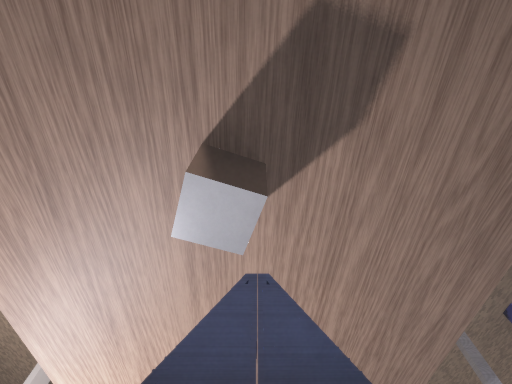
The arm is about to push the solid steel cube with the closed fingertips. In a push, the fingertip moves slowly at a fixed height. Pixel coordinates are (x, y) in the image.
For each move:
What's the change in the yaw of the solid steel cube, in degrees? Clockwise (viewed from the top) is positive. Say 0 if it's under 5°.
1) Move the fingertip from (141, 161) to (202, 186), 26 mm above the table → 0
